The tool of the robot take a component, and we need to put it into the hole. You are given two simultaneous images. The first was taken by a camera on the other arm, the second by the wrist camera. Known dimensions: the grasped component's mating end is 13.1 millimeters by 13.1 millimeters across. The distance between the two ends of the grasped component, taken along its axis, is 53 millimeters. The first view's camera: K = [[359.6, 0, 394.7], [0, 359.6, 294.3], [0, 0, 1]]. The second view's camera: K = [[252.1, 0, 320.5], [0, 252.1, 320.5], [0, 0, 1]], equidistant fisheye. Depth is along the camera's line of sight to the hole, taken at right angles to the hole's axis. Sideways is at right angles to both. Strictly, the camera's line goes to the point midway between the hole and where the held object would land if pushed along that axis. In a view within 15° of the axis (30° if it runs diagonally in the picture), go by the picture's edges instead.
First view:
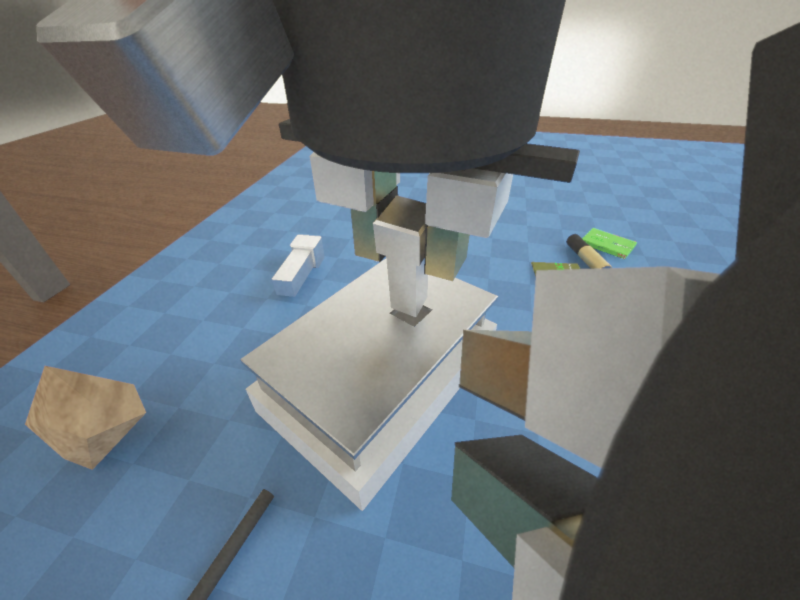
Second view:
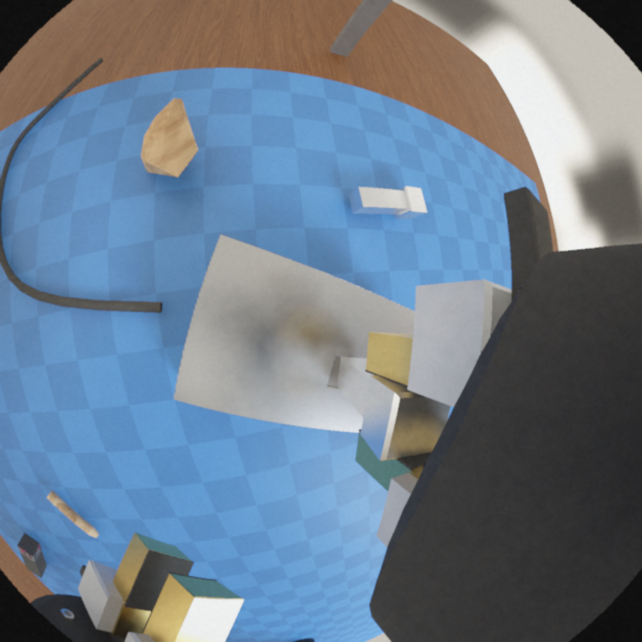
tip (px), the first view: [409, 302]
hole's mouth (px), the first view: [411, 311]
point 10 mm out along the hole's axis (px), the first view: [411, 295]
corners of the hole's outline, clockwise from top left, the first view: [390, 313], [408, 298], [431, 309], [414, 325]
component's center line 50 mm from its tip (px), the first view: [407, 218]
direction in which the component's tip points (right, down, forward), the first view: [0.05, 0.64, 0.77]
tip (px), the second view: [353, 372]
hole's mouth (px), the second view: [346, 374]
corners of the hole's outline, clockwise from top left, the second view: [337, 355], [363, 362], [354, 391], [328, 386]
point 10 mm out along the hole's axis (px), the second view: [357, 379]
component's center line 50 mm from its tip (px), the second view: [415, 422]
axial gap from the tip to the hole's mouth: 3.9 mm
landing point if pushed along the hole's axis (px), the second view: [349, 370]
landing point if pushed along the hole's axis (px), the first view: [409, 308]

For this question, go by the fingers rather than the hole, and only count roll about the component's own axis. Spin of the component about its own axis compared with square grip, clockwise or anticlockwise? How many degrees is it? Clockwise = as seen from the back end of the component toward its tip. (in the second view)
clockwise, 2 degrees

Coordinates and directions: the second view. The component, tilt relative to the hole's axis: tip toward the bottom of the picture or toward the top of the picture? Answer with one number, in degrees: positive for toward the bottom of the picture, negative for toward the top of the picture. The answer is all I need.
-7

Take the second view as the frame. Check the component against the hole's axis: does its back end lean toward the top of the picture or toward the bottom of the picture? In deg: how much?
down, 7 degrees

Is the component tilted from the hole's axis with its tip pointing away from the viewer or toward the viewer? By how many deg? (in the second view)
away, 9 degrees

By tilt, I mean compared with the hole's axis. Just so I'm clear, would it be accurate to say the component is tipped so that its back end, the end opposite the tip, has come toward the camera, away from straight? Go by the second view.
Yes

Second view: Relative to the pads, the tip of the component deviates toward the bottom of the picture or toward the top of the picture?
up

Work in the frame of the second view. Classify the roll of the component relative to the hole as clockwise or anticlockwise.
anticlockwise

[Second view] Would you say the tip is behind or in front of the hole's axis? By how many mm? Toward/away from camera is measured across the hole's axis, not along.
behind, 0.6 mm
